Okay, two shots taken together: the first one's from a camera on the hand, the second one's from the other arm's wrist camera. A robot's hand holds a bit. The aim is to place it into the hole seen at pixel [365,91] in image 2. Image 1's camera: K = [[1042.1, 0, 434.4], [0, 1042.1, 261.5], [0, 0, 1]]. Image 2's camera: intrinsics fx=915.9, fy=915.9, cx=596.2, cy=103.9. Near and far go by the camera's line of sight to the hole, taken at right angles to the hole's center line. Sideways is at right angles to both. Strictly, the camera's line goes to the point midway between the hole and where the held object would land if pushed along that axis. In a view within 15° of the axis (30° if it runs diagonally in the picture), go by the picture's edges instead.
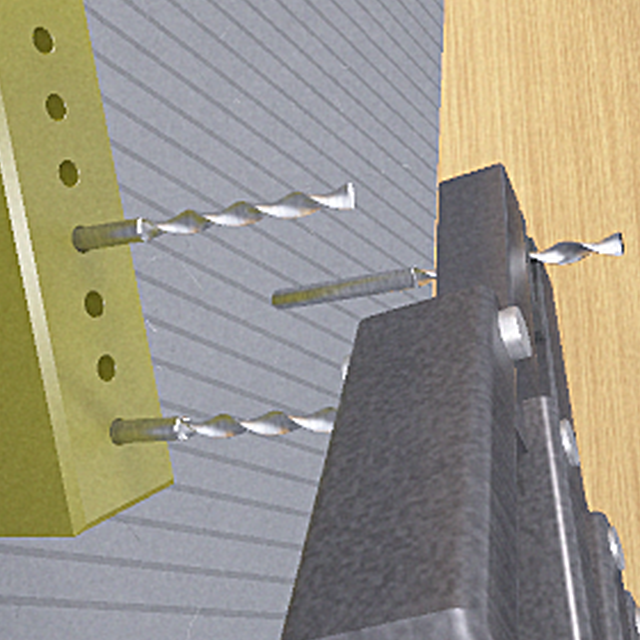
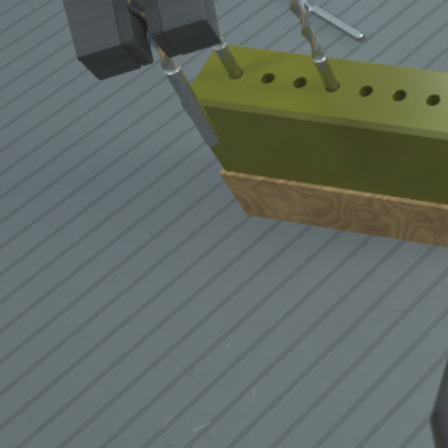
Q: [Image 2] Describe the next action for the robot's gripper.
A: Swing the bit's rear end 2° left, pivoting on its leading end. Move the bit 34.1 mm right and 3.6 mm farther from the camera. Then push it straight in.
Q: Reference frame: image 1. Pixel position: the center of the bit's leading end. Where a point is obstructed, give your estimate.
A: (276, 300)
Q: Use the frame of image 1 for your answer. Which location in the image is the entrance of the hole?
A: (69, 173)
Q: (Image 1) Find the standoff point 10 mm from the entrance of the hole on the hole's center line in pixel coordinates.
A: (130, 161)
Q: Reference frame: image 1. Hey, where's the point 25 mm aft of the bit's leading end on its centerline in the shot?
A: (425, 275)
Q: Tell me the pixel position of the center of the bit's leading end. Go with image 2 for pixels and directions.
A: (213, 141)
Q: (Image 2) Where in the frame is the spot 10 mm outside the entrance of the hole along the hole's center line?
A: (354, 62)
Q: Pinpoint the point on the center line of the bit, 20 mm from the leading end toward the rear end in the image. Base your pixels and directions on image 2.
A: (178, 80)
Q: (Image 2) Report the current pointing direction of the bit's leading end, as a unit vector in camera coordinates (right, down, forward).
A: [0.02, 0.63, 0.77]
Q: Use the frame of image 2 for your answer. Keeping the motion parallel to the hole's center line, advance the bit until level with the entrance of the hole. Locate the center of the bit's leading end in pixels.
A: (230, 167)
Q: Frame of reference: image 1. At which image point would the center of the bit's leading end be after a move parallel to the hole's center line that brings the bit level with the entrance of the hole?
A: (221, 306)
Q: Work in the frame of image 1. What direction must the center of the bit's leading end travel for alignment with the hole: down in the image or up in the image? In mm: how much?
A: 21.3 mm up
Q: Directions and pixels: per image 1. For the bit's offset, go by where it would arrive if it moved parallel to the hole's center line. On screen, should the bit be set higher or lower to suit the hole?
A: higher
